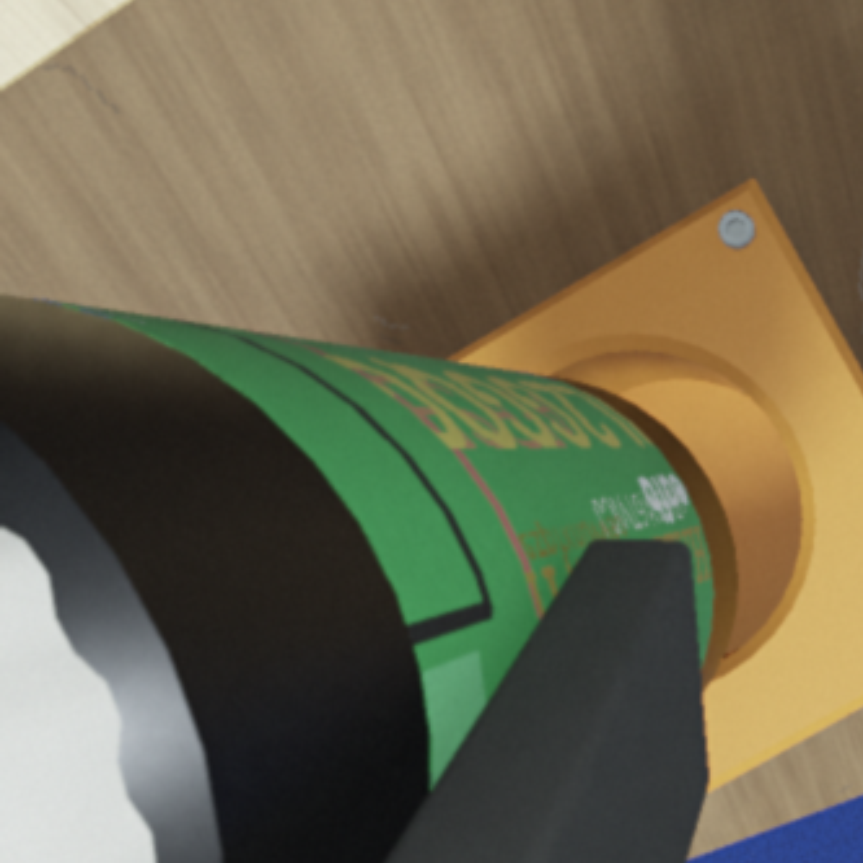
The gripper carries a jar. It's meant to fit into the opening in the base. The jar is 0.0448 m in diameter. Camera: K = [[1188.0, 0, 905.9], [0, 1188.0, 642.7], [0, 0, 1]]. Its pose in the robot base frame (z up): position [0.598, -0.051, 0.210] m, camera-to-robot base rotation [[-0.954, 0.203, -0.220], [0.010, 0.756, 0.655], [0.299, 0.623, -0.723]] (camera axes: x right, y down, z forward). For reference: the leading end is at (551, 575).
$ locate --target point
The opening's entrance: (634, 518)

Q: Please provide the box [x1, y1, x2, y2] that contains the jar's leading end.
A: [381, 397, 723, 745]

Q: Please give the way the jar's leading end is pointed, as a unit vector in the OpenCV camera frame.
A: [0.08, -0.17, 0.98]

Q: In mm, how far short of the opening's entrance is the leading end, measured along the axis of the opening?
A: Unclear when looking along the axis: probably 13 to 31 mm. A look from the side would settle it.

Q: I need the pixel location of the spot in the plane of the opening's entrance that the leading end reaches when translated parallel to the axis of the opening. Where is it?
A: (613, 568)

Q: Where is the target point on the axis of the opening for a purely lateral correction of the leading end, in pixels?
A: (576, 514)

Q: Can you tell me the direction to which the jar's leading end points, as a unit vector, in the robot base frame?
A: [-0.32, 0.52, -0.79]

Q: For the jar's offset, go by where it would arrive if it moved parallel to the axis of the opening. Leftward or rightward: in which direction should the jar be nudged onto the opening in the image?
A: Rightward

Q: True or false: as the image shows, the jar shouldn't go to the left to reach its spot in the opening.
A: True

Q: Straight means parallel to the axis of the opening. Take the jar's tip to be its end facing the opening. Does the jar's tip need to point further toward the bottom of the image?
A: Yes

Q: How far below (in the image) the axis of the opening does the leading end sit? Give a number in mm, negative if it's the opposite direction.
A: 7

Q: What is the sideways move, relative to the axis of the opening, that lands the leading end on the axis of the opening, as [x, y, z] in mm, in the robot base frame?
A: [-4.2, -5.7, -2.9]

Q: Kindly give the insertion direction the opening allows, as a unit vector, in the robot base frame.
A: [-0.25, 0.58, -0.77]

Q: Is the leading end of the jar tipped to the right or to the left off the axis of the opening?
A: right

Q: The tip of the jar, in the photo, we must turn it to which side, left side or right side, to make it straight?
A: left

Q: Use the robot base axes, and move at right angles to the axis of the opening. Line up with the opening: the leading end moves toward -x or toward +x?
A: -x

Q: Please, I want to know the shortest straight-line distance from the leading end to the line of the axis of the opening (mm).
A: 8
